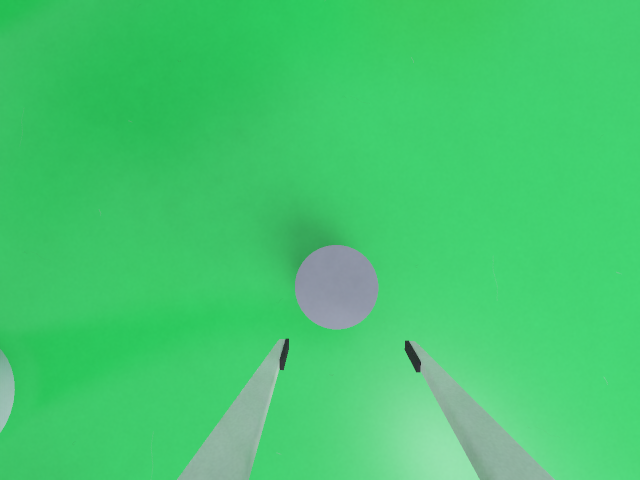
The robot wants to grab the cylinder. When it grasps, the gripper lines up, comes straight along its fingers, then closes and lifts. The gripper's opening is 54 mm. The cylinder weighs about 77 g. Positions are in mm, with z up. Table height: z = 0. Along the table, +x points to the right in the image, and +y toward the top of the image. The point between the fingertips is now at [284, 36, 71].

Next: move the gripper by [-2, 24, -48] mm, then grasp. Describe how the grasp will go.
It's held firmly, and lifts cleanly.

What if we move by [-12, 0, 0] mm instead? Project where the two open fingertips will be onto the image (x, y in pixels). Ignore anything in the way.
[264, 342] and [379, 344]

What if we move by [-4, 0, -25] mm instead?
[287, 331] and [384, 333]

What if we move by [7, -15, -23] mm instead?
[307, 361] and [406, 363]
